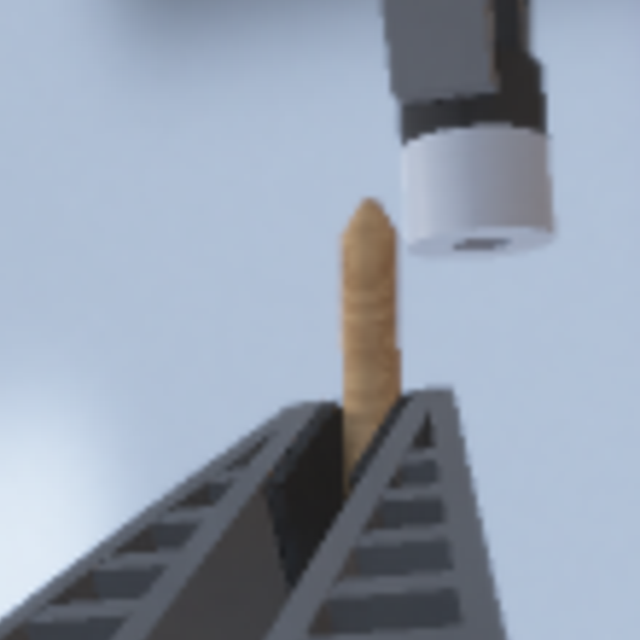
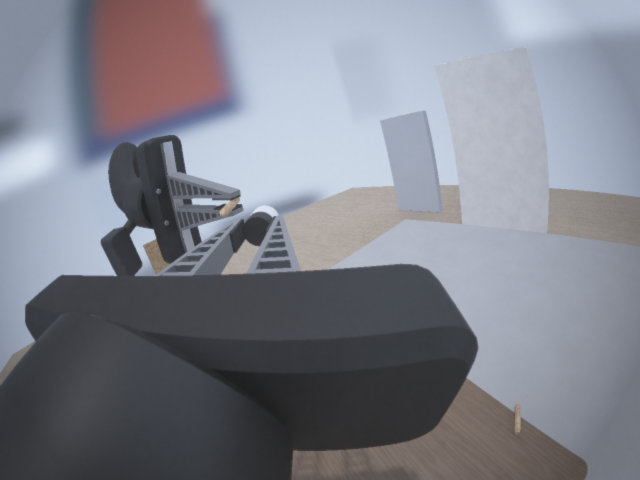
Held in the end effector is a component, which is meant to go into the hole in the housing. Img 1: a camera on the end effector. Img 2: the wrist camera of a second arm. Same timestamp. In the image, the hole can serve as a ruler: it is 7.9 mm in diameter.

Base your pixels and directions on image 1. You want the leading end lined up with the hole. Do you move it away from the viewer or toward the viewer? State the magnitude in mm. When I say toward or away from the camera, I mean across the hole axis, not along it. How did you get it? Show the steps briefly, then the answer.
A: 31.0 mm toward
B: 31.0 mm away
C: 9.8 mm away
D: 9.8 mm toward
Image 1: leading end at [370, 200], hole at [481, 244]
Image 2: leading end at [221, 215], hole at [265, 219]
Let g be the gap along the axis, d the offset away from image 1's camera, and s the offset to the right in image 1
s ≈ -13.0 mm
In image 1 it looks -5.8 mm out along the axis: 0.98 g + 0.2 d + 0.01 s = -5.8
In image 2 it looks -14.7 mm out along the axis: 0.39 g + 0.72 d - 0.57 s = -14.7
Solving: g = 0.5 mm, d = -31.0 mm
So: B

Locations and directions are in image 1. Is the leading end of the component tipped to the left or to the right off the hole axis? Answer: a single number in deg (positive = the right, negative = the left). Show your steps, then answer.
Leading end at [370, 200]
20 mm back along its center line: [371, 381]
If it were straight, that would be at [381, 381]
The difference has a component of 10.2 px to the left
At about 9.2 px/mm, that's 10.2 / 9.2 = 1.1 mm
Its back end leans asin(1.1 / 20) = 3° that way, so its leading end points to the right
So: 3

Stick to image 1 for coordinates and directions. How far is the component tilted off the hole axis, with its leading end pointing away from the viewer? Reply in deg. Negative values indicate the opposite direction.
-1
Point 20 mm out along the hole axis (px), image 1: [492, 395]
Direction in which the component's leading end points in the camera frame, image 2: [0.00, 0.46, -0.89]
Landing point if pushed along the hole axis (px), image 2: [221, 215]
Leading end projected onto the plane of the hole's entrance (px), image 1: [369, 195]
